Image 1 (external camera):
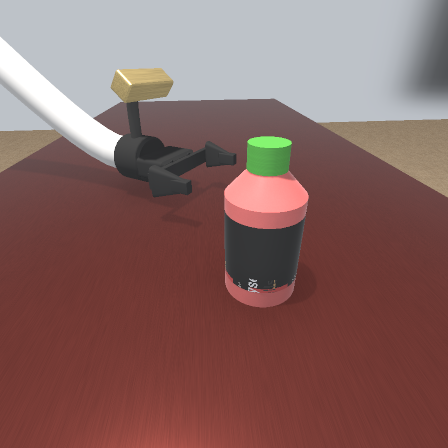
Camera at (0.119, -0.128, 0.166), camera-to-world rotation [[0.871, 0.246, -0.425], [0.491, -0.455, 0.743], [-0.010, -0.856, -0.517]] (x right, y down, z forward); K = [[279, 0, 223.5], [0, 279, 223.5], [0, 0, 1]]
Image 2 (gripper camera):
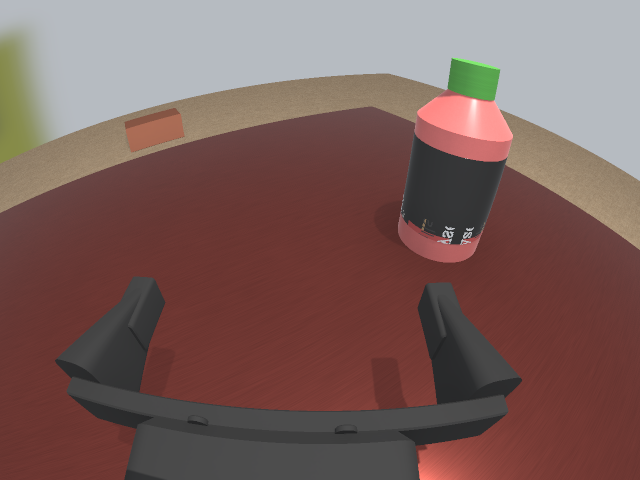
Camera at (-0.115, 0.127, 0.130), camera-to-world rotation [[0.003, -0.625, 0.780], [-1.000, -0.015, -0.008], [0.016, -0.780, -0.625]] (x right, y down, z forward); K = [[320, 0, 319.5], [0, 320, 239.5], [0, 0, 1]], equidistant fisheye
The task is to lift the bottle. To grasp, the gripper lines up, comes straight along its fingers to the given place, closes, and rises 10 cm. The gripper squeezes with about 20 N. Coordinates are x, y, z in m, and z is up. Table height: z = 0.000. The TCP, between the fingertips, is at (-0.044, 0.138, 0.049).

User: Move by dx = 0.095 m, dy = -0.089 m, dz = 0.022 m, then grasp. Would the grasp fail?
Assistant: No

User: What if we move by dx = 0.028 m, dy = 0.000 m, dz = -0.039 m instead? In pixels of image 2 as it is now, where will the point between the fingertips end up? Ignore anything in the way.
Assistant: (295, 305)

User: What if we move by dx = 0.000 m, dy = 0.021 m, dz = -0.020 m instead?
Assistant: (237, 328)

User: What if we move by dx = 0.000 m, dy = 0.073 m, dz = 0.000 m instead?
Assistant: (105, 285)
